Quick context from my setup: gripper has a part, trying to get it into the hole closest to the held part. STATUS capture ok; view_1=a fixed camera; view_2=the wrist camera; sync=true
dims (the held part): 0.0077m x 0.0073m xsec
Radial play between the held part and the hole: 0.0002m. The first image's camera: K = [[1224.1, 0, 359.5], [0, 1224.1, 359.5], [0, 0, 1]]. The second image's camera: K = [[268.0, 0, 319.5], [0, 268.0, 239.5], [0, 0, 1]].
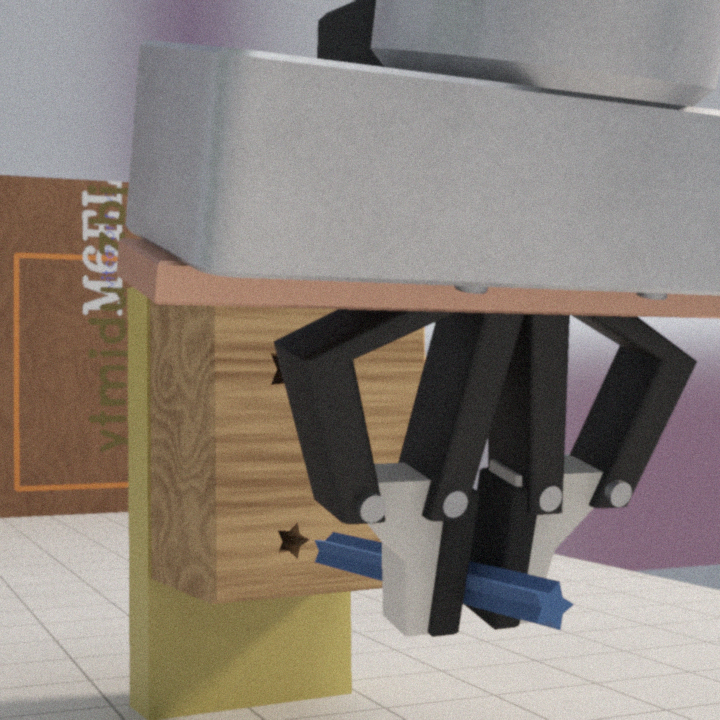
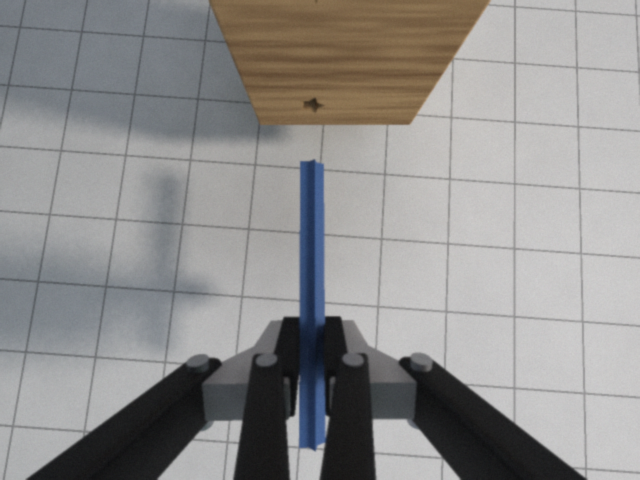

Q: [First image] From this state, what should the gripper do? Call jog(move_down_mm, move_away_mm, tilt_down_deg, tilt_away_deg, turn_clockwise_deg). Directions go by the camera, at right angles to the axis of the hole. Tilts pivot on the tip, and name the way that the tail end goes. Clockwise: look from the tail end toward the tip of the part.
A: jog(0.0, 0.1, 0, 0, 0)
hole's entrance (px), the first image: x=292, y=541
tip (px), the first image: x=328, y=550
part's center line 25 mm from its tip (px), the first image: x=383, y=563
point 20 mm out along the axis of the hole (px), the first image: x=330, y=550
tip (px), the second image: x=311, y=163
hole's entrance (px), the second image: x=311, y=105
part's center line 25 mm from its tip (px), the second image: x=311, y=244
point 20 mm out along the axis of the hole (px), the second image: x=311, y=166
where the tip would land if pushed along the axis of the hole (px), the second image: x=310, y=105
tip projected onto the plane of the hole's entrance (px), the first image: x=291, y=541
